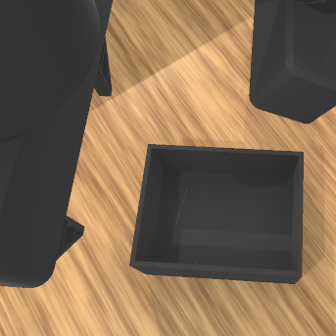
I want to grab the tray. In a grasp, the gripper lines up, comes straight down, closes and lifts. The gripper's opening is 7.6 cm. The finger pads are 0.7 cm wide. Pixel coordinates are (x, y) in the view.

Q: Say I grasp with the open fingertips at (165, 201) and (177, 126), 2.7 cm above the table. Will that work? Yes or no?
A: Yes
